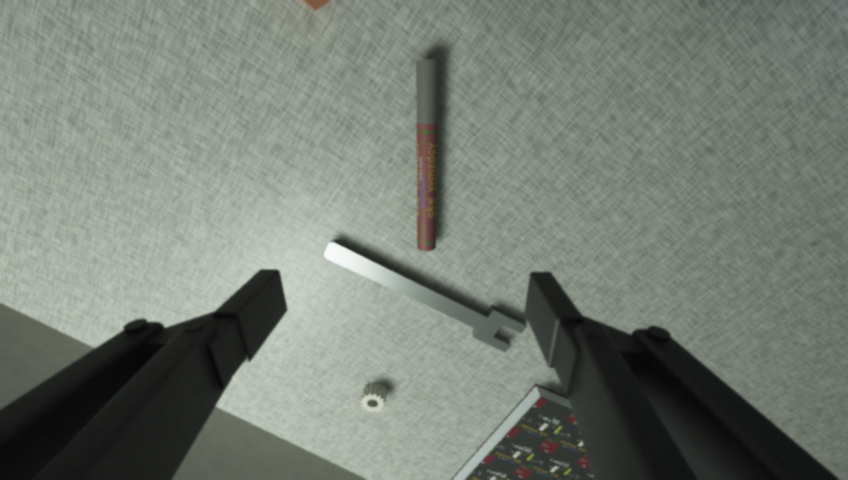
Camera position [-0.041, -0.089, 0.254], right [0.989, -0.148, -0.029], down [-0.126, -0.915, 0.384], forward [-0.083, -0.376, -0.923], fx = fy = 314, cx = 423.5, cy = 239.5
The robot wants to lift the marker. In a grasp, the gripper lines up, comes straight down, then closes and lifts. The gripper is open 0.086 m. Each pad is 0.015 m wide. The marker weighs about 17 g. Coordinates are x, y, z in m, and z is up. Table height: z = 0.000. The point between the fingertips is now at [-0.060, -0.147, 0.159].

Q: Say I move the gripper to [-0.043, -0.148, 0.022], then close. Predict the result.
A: The fingers miss it, and close on air.

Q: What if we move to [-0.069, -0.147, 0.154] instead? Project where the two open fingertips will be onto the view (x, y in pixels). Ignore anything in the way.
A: [267, 286] and [497, 288]

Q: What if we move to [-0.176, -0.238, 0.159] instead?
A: [121, 473] and [291, 478]

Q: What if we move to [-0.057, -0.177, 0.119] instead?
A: [341, 298] and [511, 300]

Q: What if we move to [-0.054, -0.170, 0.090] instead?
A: [357, 260] and [505, 261]
